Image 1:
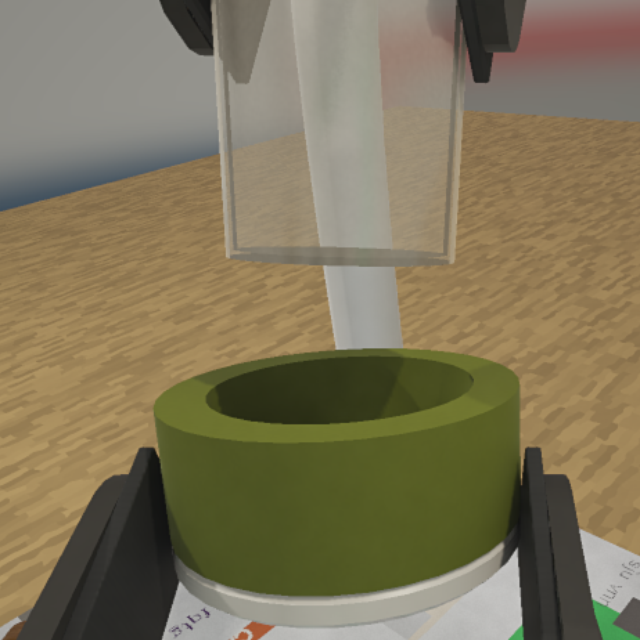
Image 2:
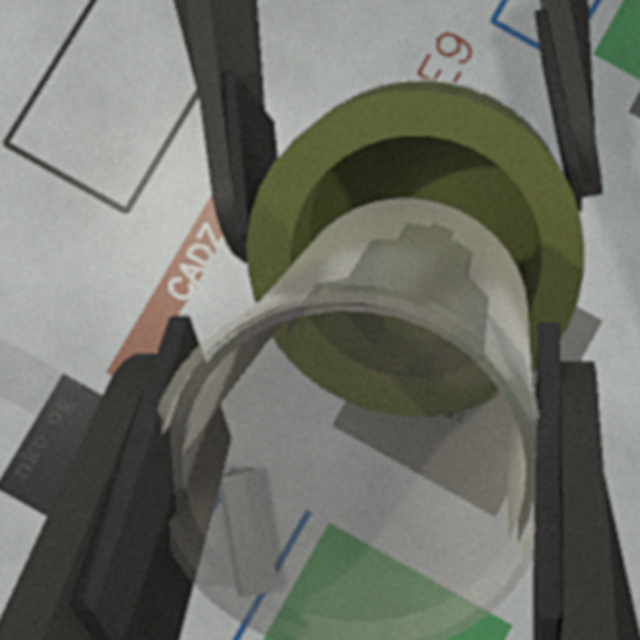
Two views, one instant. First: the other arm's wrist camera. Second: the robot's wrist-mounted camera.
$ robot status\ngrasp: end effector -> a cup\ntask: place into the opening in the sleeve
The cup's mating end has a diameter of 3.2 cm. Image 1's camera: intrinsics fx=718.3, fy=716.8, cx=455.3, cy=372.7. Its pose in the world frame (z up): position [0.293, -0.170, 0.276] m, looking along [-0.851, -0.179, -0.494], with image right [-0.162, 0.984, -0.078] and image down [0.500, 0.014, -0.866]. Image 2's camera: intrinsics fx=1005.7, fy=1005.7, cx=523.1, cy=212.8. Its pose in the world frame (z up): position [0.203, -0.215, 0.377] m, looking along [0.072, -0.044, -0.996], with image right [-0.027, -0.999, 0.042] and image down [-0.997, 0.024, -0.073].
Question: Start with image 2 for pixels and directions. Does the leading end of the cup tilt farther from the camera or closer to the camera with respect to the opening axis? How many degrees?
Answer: closer, 3.0°
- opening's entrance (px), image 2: (417, 259)
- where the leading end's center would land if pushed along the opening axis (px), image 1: (350, 379)
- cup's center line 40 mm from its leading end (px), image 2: (359, 456)
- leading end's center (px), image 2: (408, 313)
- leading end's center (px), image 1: (342, 258)
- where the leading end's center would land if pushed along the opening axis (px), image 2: (416, 278)
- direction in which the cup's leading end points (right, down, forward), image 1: [-0.03, 0.98, 0.21]

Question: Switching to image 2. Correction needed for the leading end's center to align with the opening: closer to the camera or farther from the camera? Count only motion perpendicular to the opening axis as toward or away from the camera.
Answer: closer
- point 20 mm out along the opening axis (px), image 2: (408, 297)

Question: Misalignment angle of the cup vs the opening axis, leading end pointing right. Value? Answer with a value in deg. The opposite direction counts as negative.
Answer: 2.6

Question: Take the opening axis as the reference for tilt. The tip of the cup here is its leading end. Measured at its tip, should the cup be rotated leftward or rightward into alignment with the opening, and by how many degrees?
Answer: Leftward, 2.6°
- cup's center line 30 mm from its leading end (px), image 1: (343, 33)
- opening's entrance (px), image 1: (342, 384)
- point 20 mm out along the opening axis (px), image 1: (333, 245)
